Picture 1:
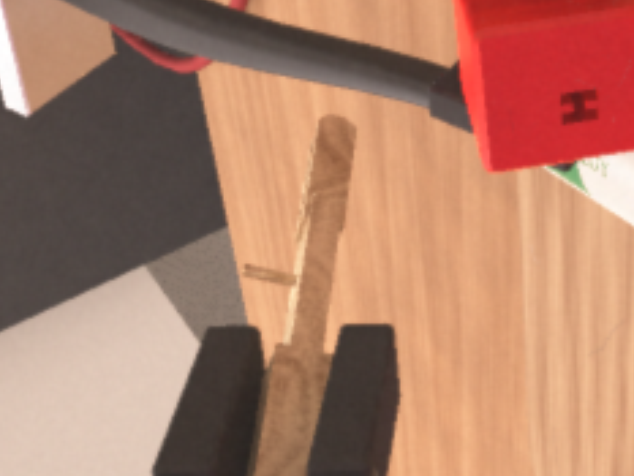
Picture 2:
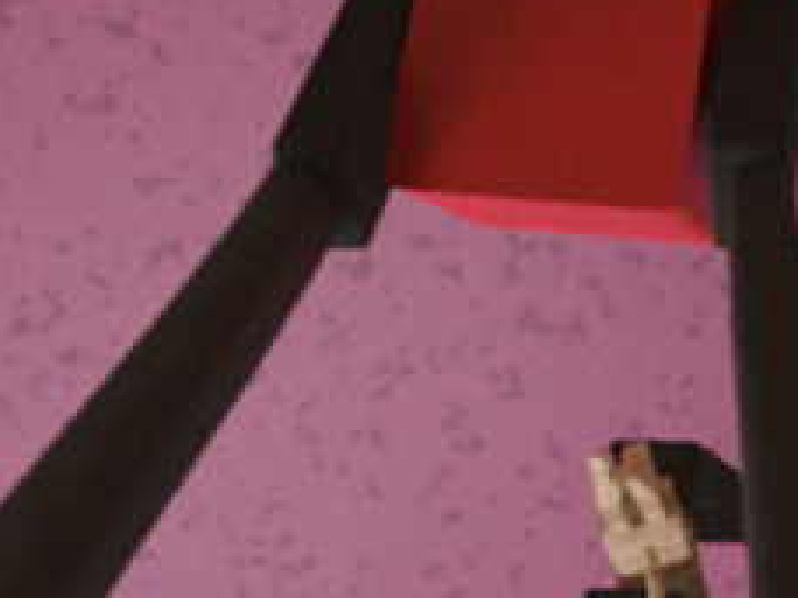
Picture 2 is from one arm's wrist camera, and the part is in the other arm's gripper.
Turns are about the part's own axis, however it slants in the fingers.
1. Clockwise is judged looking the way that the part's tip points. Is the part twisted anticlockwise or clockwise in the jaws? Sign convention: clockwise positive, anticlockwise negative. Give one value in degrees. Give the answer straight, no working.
21

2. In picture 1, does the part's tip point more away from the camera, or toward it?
away

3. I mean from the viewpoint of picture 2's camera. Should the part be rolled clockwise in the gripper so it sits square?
yes

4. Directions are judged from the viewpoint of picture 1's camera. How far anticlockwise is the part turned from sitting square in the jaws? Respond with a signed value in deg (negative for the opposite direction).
-21
